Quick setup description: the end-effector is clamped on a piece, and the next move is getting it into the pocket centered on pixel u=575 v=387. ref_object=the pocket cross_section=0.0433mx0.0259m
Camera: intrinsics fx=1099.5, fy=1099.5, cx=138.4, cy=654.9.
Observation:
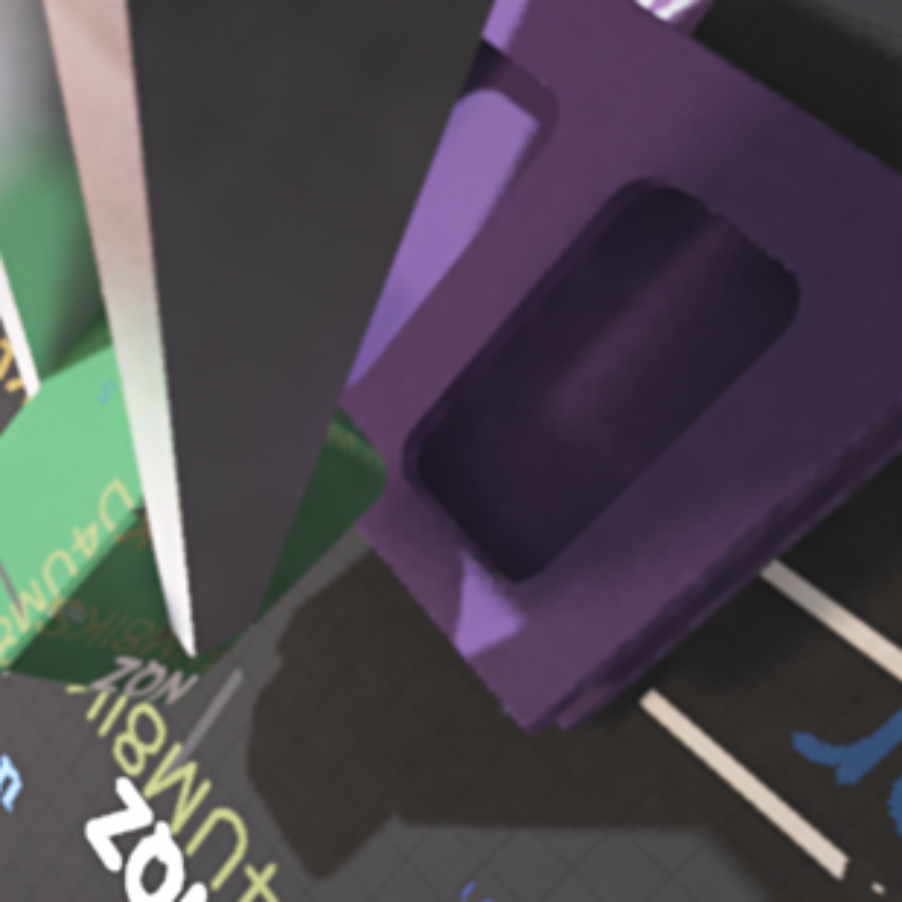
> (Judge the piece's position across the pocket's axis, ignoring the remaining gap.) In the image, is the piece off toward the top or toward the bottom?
Bottom
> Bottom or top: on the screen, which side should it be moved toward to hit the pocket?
top
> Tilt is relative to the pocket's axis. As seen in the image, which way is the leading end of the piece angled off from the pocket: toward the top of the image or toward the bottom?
bottom
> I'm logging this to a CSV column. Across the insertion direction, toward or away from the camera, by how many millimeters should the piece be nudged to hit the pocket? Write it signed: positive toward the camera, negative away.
26
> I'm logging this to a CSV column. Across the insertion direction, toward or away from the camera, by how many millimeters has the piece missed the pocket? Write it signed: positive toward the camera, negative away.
-26
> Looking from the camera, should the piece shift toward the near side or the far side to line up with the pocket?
Near side
